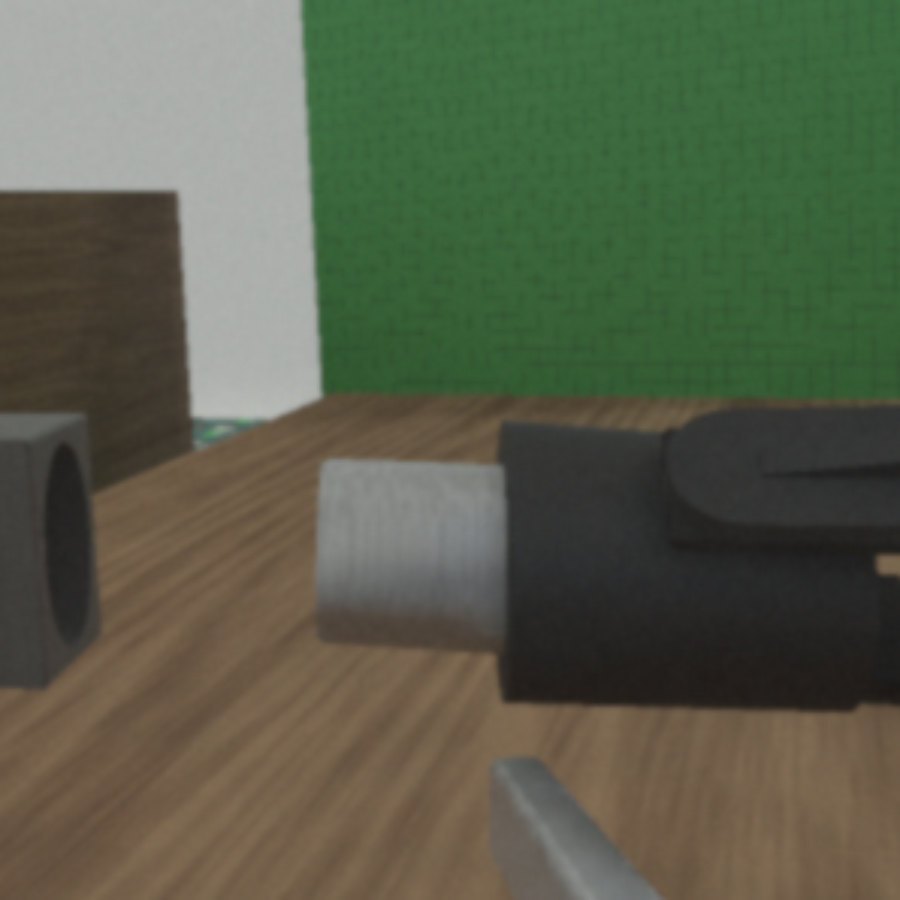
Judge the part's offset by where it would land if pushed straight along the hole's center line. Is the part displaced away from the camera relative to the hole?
Yes
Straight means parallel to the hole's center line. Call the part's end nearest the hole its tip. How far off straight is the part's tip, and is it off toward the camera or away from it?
7°, toward the camera
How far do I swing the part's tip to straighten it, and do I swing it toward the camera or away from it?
7°, away from the camera
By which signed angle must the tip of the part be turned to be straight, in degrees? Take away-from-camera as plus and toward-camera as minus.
+7°
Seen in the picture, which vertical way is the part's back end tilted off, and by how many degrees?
Down, 2°
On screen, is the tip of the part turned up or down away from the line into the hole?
up
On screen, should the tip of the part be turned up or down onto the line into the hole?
down
